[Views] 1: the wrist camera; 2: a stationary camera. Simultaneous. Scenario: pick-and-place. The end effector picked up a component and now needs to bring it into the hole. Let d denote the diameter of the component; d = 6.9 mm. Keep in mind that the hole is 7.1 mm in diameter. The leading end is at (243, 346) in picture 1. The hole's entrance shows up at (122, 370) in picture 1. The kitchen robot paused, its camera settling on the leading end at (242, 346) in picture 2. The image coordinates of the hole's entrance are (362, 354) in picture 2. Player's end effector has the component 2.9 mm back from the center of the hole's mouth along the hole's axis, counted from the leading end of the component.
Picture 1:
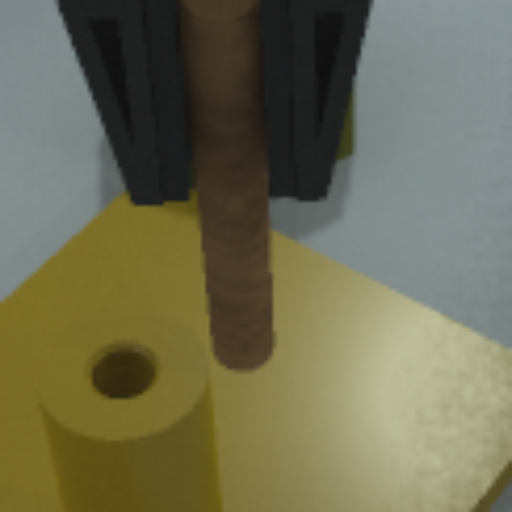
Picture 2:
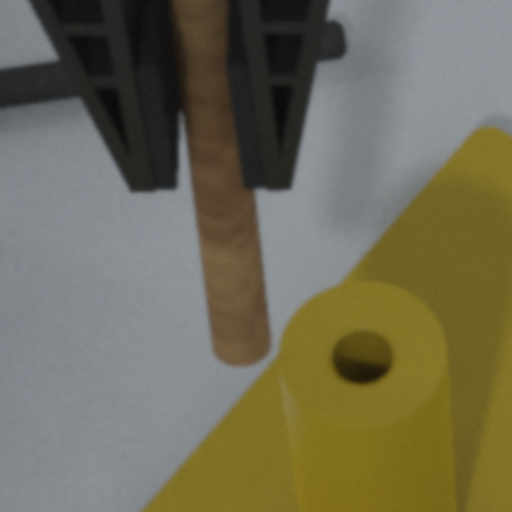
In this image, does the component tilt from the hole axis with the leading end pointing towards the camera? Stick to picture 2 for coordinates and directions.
Yes
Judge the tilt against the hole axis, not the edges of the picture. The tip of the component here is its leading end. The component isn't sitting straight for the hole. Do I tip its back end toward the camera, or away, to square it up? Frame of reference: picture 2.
Toward
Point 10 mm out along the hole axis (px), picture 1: (113, 311)
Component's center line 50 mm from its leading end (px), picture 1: (223, 62)
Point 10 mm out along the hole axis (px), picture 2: (358, 311)
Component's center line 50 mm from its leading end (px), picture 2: (205, 36)
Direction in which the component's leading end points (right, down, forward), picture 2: [0.02, 0.62, 0.79]
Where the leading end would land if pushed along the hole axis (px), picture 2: (244, 359)
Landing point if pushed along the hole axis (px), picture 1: (244, 363)
